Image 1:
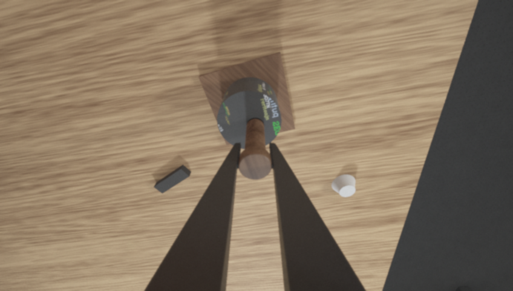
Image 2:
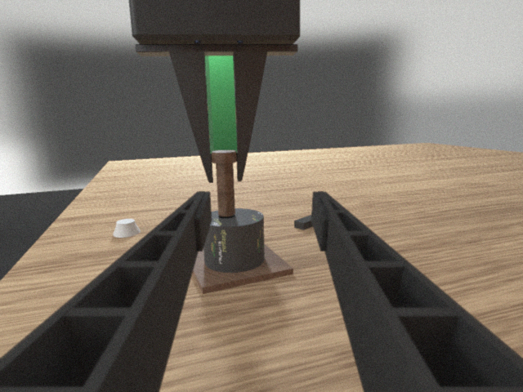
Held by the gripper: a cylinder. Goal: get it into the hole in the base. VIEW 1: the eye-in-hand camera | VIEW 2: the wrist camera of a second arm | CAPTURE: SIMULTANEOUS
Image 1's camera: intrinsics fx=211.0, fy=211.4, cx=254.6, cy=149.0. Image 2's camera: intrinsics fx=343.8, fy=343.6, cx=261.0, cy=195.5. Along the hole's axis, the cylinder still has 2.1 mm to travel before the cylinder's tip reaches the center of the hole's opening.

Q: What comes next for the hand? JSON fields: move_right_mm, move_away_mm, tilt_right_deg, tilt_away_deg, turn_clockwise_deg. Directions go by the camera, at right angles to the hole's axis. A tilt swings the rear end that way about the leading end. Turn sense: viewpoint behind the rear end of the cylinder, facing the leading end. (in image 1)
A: {"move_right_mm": 0.0, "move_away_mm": 0.1, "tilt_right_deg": 0, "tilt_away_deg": 0, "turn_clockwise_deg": 0}
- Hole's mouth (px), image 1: x=255, y=125
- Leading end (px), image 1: x=255, y=126
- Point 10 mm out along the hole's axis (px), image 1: x=255, y=131
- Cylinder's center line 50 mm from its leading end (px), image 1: x=255, y=159
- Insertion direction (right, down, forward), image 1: [0.00, -0.55, 0.84]
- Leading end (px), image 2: x=226, y=213
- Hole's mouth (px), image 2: x=226, y=216
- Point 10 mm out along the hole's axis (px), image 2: x=226, y=205
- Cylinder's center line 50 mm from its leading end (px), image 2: x=224, y=161
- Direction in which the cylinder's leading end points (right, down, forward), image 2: [0.02, 0.97, 0.24]
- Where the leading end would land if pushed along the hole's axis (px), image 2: x=226, y=216
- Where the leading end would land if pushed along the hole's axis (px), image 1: x=255, y=125
